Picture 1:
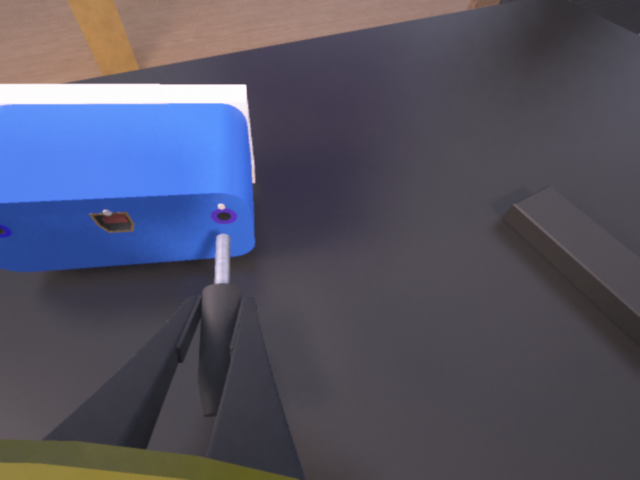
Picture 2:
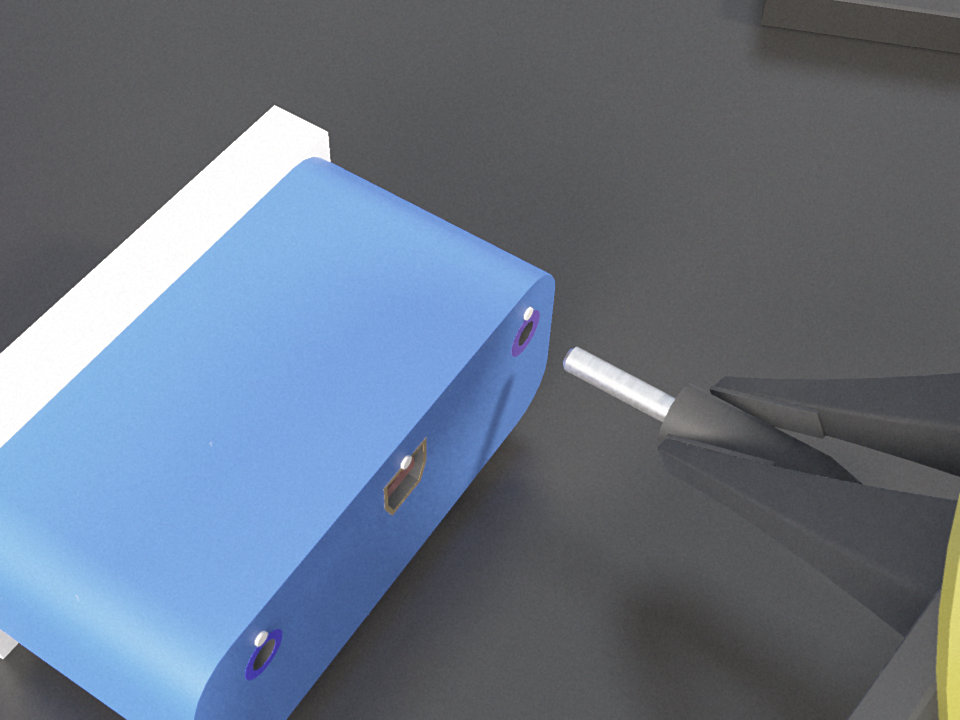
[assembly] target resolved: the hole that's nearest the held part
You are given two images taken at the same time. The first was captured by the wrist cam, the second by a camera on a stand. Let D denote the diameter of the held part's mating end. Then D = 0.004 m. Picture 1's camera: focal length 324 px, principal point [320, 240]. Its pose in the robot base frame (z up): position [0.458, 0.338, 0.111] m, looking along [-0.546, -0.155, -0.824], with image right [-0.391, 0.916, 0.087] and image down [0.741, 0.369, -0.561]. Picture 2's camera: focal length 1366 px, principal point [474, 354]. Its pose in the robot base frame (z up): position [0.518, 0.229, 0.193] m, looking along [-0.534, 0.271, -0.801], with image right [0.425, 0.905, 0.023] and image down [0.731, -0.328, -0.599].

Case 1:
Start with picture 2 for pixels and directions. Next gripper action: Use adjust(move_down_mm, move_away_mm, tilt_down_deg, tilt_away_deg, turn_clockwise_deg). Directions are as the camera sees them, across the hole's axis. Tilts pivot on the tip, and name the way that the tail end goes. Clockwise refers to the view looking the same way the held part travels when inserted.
adjust(-0.1, 0.0, 0, 0, 0)

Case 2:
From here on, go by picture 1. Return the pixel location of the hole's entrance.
[224, 216]

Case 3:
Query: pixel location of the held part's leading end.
[223, 236]

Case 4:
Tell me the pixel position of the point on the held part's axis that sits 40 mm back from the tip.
[219, 378]

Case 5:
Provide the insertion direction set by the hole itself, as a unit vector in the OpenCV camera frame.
[-0.14, -0.83, 0.55]

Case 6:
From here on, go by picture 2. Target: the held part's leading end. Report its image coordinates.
[567, 356]

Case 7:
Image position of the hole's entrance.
[525, 333]

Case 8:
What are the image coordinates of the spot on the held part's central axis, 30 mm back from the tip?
[748, 452]

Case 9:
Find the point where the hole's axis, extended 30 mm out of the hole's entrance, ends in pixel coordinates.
[702, 426]

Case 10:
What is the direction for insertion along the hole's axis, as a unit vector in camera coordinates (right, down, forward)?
[-0.83, -0.45, 0.31]

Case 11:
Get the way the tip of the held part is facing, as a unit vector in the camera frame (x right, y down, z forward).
[-0.83, -0.45, 0.32]

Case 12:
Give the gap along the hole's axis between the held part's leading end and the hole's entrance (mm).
7.5 mm

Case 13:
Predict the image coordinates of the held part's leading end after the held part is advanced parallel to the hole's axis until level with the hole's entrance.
[525, 334]

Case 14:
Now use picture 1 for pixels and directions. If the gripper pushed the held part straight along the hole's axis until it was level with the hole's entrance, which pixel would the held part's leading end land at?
[223, 216]
